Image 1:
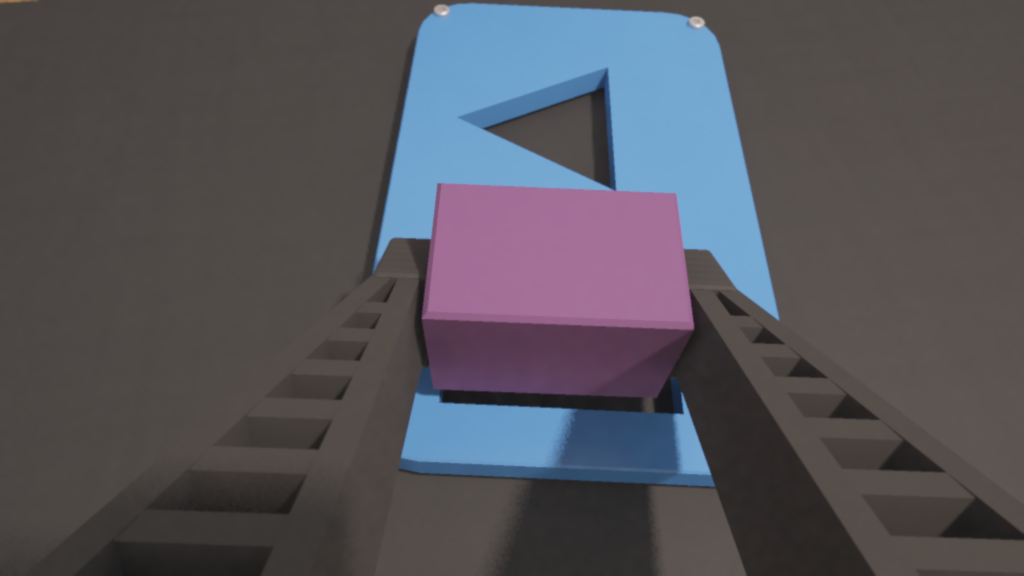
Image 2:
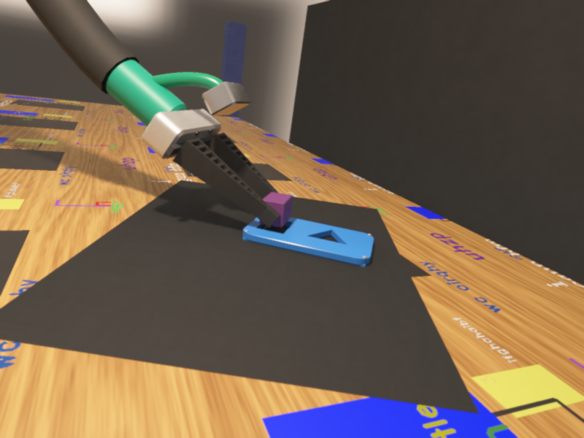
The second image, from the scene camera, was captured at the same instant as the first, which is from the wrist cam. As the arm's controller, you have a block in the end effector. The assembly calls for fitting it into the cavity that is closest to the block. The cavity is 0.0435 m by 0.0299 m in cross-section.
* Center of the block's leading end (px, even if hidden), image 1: (545, 331)
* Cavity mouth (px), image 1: (561, 335)
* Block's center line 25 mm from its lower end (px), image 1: (557, 254)
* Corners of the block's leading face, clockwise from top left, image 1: (449, 274), (640, 282), (650, 395), (438, 386)
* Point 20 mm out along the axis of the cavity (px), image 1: (571, 274)
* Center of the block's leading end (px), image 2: (275, 220)
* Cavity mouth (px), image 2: (275, 225)
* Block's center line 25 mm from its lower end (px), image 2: (277, 198)
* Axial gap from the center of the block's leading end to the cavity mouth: 3.7 mm
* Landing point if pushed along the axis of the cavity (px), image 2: (274, 223)
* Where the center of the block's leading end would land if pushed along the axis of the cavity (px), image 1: (543, 341)
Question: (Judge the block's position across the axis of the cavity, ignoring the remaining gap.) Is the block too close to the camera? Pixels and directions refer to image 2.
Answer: No.
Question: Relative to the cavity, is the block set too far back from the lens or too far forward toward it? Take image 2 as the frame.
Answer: Too far back from the lens, 3.6 mm.
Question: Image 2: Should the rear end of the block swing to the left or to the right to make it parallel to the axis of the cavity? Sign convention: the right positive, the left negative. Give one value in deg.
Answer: 2.3
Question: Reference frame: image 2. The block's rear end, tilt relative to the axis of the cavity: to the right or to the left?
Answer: Left
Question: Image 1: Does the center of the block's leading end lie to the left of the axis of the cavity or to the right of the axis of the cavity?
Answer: Left
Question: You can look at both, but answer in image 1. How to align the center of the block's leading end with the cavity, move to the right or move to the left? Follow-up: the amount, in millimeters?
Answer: Right, 3.1 mm
